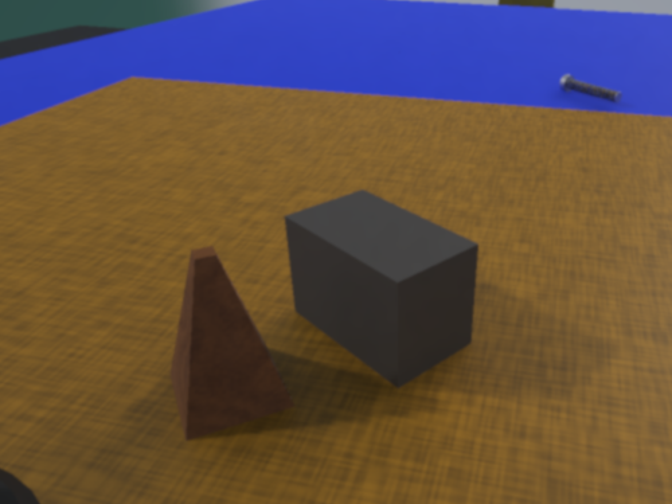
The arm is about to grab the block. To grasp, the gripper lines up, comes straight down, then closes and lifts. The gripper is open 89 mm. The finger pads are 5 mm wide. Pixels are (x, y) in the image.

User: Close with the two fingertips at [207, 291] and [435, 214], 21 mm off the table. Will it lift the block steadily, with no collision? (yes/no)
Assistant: yes
